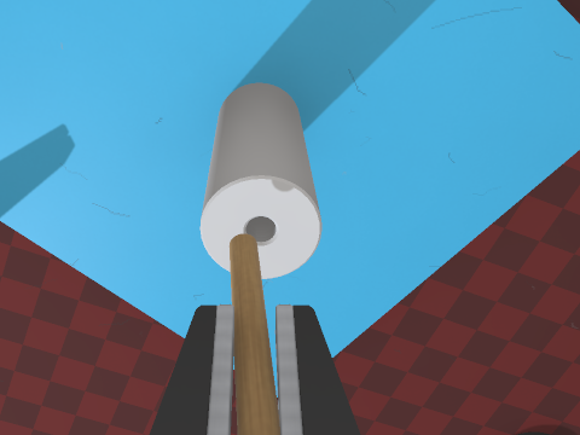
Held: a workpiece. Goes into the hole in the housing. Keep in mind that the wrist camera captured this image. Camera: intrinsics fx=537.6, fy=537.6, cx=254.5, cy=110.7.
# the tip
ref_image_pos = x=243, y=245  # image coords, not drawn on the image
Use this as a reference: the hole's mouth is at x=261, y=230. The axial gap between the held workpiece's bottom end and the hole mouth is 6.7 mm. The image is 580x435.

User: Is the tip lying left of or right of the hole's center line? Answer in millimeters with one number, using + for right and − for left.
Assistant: -3
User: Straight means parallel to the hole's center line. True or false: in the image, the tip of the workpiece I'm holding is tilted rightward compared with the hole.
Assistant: False
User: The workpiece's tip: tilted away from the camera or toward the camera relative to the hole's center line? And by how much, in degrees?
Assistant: 0 deg
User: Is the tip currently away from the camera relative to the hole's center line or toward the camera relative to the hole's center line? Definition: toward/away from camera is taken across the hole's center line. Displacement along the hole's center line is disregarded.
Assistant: Toward
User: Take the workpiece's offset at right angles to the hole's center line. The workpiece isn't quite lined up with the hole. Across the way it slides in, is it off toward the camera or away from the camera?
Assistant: toward
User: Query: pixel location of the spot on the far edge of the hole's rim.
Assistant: x=260, y=243
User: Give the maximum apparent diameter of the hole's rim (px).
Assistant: 30
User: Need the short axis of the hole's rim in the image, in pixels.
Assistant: 26
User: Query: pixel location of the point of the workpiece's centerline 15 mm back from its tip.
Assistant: x=249, y=319
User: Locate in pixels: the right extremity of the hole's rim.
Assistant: x=276, y=230
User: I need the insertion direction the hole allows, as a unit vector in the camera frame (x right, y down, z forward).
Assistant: [0.00, -0.36, 0.93]
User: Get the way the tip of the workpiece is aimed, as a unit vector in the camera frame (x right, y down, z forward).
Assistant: [-0.07, -0.36, 0.93]
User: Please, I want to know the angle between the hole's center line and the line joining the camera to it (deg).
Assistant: 34
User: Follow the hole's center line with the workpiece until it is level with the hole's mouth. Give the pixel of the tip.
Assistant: x=244, y=220
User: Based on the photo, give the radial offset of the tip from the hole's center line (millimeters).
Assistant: 3
